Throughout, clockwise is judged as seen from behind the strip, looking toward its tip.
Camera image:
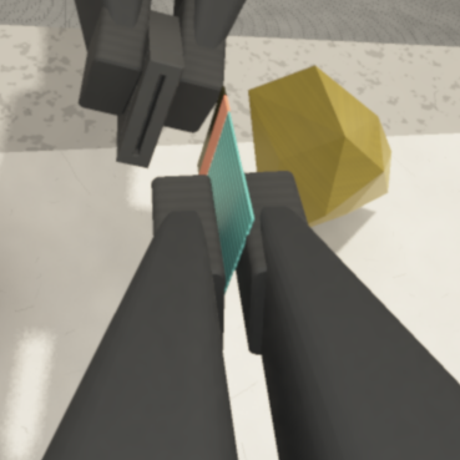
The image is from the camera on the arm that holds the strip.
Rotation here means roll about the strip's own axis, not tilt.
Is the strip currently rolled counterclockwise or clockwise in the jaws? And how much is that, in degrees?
Clockwise, 15.2 degrees
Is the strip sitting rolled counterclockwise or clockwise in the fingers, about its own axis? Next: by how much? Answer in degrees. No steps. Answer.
Clockwise, 15.2 degrees
